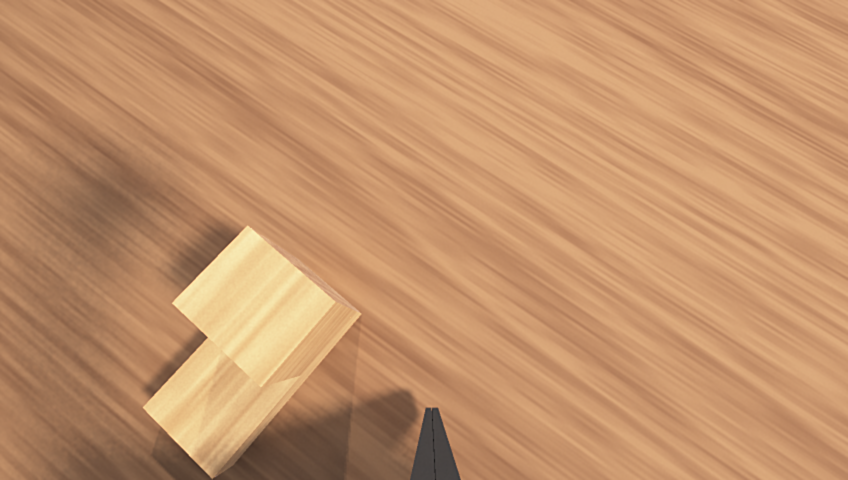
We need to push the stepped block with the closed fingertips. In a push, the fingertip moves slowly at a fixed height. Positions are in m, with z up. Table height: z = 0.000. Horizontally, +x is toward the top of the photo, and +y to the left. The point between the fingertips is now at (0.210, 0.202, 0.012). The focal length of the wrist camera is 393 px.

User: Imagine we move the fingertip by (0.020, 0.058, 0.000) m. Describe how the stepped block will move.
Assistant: It slides, and turns clockwise by about 15° (seen from above).

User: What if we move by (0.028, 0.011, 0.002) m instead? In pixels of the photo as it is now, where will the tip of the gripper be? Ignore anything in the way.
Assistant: (403, 339)

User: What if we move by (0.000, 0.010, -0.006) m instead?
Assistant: (405, 413)

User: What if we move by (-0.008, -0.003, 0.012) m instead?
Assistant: (441, 448)
